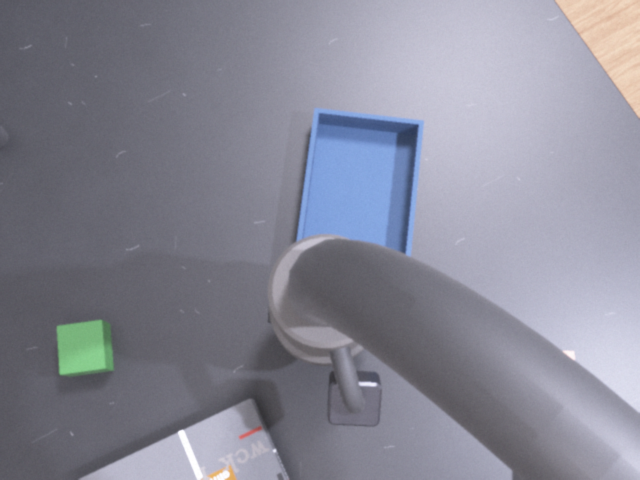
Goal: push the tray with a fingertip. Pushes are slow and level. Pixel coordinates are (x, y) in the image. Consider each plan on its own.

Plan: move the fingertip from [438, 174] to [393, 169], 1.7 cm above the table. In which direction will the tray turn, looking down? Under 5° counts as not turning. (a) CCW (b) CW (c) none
a

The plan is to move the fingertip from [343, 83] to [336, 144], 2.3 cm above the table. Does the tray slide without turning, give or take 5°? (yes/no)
no

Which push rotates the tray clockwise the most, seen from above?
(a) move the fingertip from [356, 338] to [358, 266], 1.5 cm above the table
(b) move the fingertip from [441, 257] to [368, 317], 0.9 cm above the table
(b)

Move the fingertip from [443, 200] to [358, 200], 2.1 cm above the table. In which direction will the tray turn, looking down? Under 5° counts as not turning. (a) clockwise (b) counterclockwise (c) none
c

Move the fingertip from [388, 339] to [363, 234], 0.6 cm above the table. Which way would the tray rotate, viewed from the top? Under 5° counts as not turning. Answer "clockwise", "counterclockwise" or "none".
none

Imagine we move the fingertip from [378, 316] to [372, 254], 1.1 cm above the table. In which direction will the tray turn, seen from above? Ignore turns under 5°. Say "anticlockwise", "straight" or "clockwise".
straight
